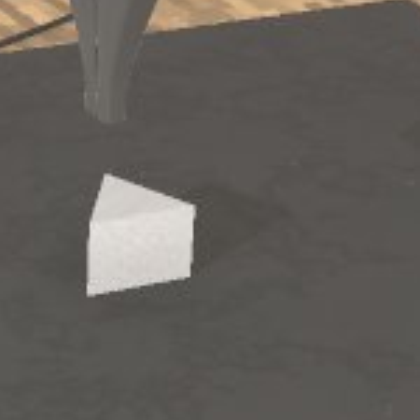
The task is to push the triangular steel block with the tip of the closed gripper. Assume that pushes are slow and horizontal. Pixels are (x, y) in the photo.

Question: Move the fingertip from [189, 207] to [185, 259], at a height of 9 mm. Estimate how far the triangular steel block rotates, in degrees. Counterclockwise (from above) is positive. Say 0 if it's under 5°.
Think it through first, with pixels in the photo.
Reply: In the photo, it goes mostly down.
The center of mass is at [128, 236]. Projected to the push's height, it's at [127, 252].
The push's line passes right of the center of mass.
Pushing down, right of the center of mass, turns it clockwise.
Answer: -20
